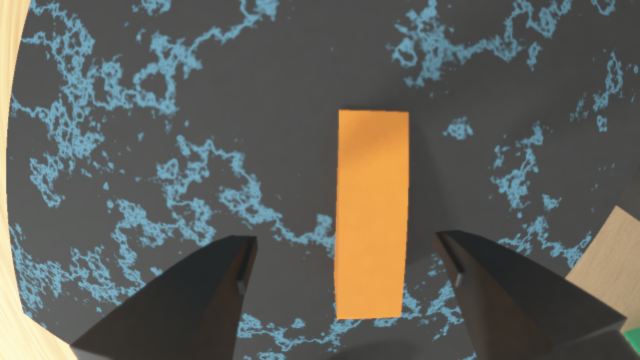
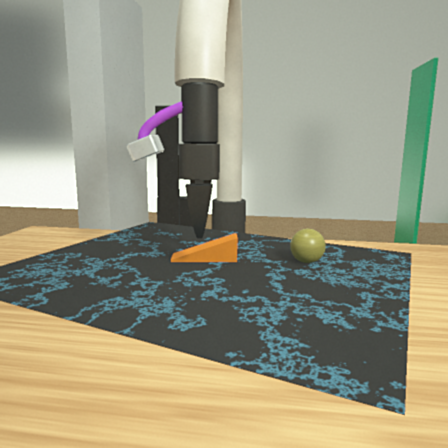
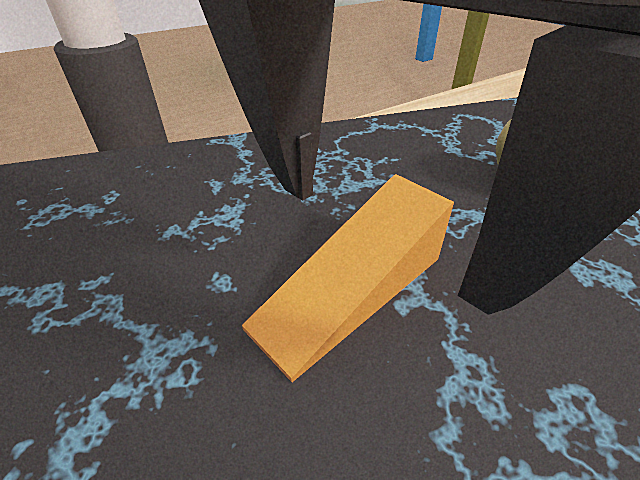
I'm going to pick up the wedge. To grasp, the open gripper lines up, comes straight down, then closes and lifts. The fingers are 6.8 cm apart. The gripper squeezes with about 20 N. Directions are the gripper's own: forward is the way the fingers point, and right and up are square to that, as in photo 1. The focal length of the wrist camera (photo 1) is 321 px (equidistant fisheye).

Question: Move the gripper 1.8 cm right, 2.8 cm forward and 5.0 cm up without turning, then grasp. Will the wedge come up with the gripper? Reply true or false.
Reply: false

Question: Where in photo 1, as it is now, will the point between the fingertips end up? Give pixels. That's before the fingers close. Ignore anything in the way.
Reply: (387, 97)

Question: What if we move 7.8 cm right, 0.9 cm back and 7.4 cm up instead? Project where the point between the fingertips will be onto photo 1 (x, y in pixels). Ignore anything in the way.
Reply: (568, 55)

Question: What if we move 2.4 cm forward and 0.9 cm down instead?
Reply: (342, 229)

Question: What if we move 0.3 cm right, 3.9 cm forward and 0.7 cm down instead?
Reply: (347, 211)

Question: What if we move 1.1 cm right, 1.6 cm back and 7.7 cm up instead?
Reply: (396, 16)
